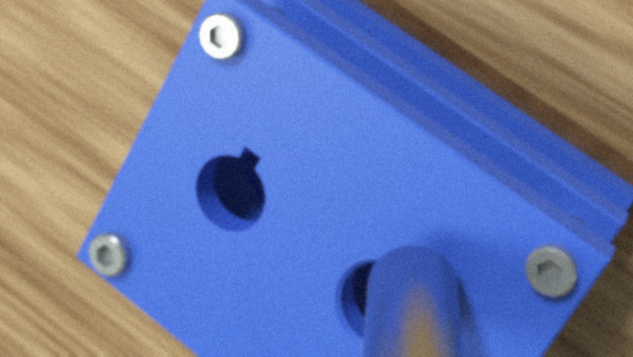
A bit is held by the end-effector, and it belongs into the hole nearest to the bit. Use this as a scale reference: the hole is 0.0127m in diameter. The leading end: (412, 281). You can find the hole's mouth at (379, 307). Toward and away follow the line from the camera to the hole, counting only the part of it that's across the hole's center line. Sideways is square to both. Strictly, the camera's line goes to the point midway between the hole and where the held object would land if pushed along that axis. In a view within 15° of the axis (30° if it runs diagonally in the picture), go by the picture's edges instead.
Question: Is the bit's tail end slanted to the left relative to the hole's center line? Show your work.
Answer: Leading end at (412, 281)
10 mm back along its center line: (412, 323)
If it were straight, that would be at (386, 311)
The difference has a component of 27.8 px to the right
At about 8.11 px/mm, that's 27.8 / 8.11 = 3.4 mm
Its tail end leans asin(3.4 / 10) = 20° that way, so its leading end points to the left
Answer: no

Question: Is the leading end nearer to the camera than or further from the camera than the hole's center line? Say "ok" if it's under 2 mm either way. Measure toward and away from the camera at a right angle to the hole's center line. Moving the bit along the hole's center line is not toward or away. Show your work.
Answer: Leading end at (412, 281), hole at (379, 307)
Gap along the axis ≈ 3.7 mm
Pushed straight in, it lands at (421, 270)
Its miss has a component of 55.0 px nearer to the camera
Scale that way ≈ 6.28 px/mm
Offset = 55.0 / 6.28 = 8.8 mm
Answer: nearer
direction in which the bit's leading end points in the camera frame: [0.00, -0.26, 0.96]
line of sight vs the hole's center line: 32°
